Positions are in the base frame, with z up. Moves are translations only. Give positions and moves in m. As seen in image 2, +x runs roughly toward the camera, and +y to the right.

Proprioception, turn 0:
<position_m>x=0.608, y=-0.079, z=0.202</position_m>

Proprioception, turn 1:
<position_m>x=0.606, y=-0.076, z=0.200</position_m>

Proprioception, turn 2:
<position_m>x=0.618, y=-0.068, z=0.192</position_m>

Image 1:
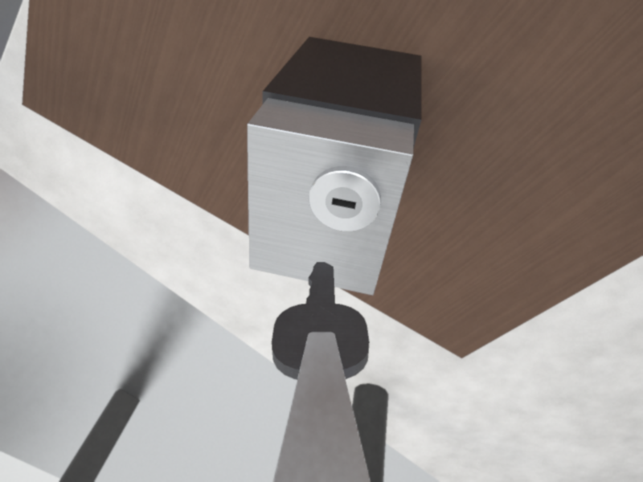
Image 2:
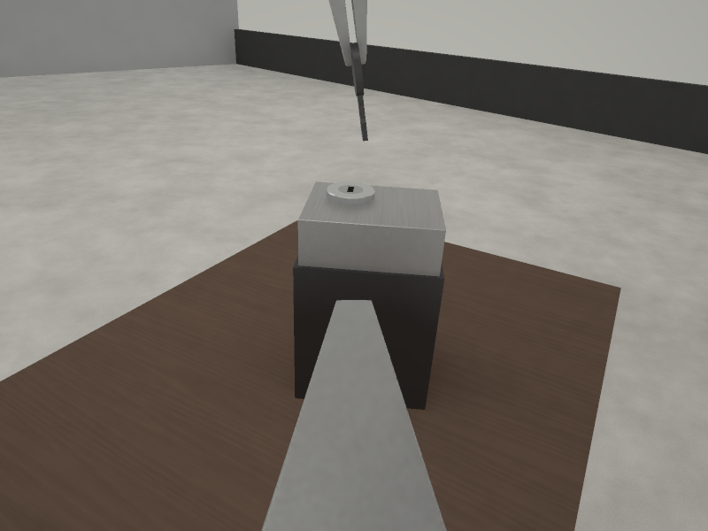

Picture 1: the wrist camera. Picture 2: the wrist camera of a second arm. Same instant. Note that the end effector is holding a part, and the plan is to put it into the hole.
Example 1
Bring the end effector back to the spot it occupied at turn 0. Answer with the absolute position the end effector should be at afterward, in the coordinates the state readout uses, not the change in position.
x=0.608, y=-0.079, z=0.202
